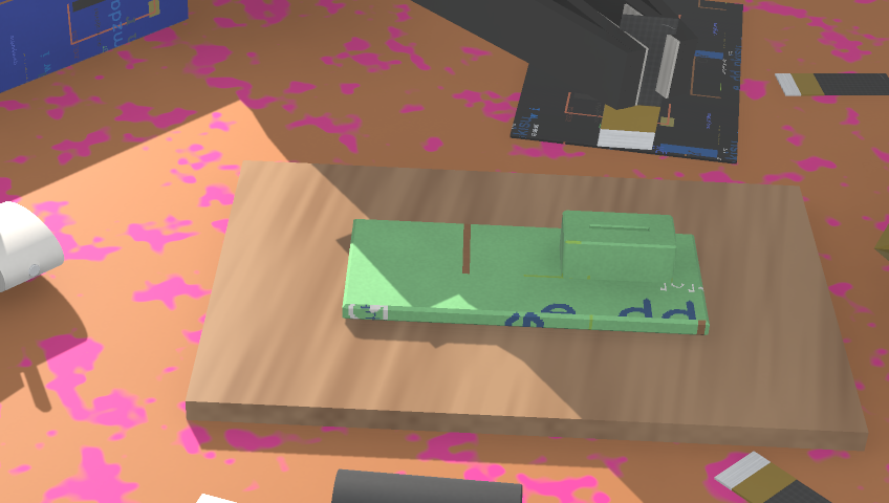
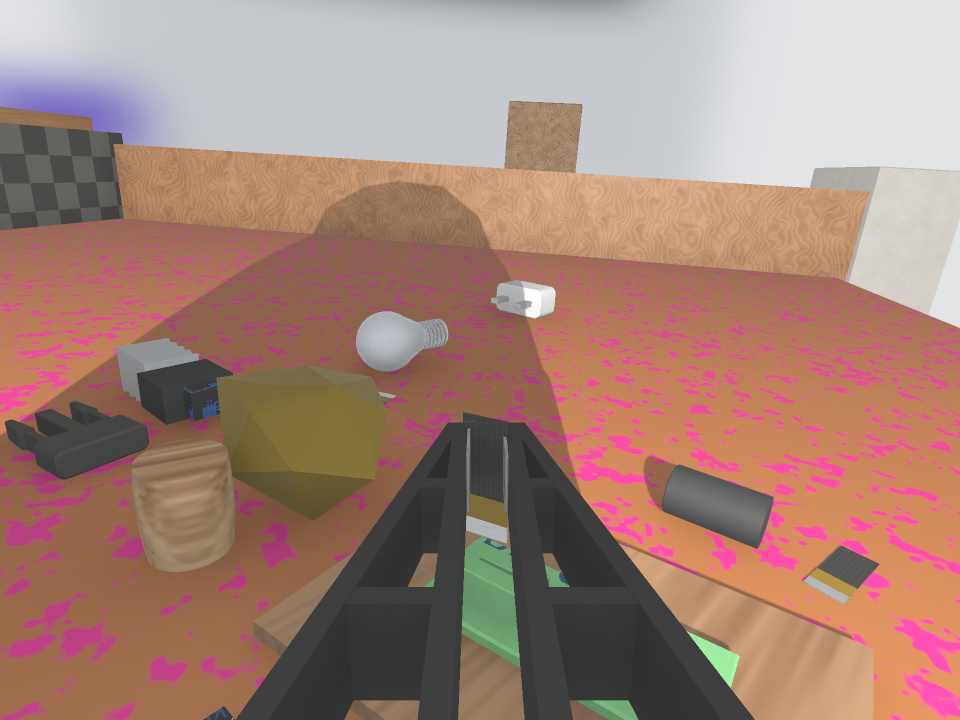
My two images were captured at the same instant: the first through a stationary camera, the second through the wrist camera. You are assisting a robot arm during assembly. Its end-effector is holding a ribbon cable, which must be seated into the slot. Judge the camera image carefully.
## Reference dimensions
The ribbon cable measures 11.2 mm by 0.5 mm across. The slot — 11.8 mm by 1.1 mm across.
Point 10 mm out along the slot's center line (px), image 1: (624, 185)

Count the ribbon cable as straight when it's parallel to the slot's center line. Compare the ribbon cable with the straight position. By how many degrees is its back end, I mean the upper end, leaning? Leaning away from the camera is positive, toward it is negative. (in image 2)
+2.0°

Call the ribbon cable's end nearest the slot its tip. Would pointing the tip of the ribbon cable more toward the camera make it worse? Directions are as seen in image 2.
Yes

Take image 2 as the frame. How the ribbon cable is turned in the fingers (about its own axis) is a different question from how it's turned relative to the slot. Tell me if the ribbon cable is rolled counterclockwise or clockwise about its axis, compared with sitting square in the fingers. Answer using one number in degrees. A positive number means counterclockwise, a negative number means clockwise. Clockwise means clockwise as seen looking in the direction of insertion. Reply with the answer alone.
-29.3
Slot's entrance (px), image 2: (500, 567)
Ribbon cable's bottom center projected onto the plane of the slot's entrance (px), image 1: (617, 205)
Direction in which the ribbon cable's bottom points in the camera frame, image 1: [-0.11, 0.82, 0.56]
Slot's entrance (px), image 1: (619, 227)
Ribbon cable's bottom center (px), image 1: (624, 147)
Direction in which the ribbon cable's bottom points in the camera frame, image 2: [0.00, 0.96, 0.29]
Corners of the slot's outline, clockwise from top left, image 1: (590, 224), (648, 227), (648, 230), (590, 227)
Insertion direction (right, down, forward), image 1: [-0.04, 0.82, 0.56]

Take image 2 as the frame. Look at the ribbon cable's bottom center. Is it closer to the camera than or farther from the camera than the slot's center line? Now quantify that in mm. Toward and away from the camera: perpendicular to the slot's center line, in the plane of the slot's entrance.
7.1 mm closer

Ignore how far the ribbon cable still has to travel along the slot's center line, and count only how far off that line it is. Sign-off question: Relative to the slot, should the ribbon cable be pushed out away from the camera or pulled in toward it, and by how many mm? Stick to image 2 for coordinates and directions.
Out away from the camera, 7.1 mm
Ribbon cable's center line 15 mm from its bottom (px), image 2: (485, 477)
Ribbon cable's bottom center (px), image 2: (485, 535)
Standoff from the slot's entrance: 14.0 mm

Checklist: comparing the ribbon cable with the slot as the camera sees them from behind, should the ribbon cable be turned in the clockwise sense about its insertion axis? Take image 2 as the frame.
Yes

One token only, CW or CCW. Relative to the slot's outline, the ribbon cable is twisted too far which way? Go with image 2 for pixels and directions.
CCW
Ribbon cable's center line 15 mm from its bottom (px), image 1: (637, 82)

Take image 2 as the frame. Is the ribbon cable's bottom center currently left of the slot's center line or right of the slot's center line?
Left
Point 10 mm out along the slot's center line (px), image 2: (503, 533)
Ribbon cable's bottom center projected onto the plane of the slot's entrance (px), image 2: (481, 585)
